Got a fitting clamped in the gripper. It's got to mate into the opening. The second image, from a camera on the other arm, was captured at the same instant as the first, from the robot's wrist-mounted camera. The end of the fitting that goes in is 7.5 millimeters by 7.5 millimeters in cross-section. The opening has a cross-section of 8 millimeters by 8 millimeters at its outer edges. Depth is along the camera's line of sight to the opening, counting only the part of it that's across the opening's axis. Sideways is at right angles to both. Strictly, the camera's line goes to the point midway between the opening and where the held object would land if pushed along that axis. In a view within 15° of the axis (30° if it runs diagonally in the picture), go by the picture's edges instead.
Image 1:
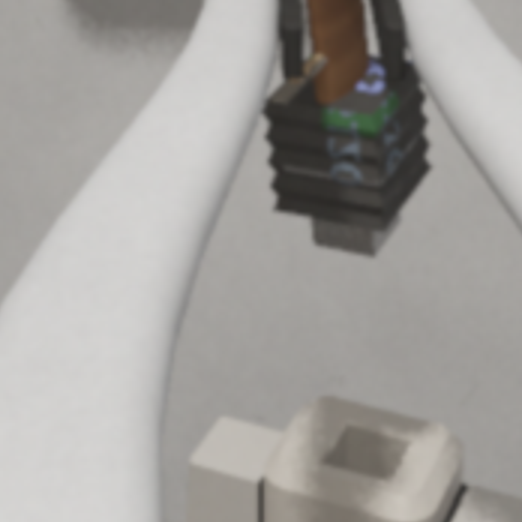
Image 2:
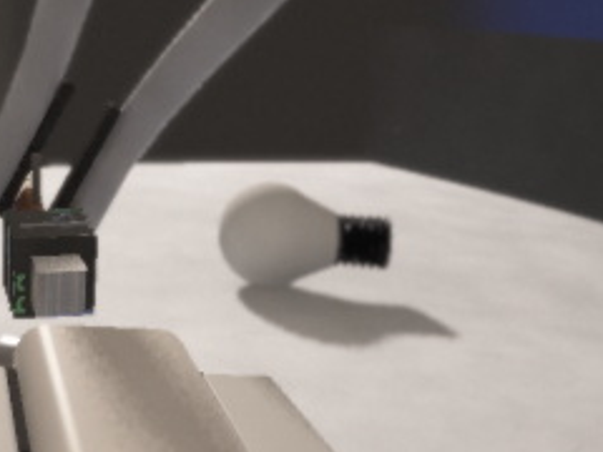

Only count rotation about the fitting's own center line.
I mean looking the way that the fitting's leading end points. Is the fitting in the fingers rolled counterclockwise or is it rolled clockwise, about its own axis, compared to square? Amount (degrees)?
28° clockwise
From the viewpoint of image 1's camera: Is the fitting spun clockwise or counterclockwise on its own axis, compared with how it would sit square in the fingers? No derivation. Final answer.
clockwise
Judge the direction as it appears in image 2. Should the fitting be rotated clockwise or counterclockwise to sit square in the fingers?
clockwise
